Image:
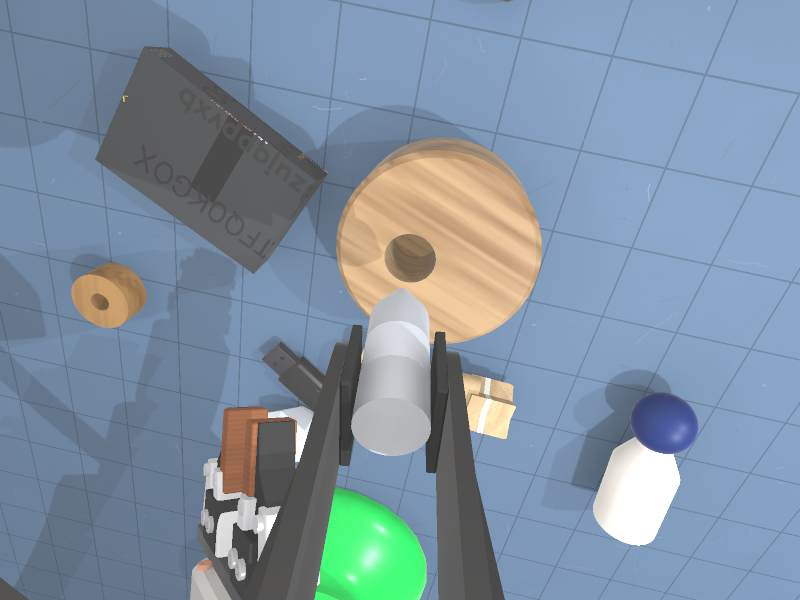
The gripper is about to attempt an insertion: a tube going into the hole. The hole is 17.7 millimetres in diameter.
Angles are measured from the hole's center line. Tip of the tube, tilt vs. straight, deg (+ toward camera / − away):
3°
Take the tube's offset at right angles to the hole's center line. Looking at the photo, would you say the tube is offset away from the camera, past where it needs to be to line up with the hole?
Yes
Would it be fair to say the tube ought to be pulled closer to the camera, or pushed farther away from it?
pulled
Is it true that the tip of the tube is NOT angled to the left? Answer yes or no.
no
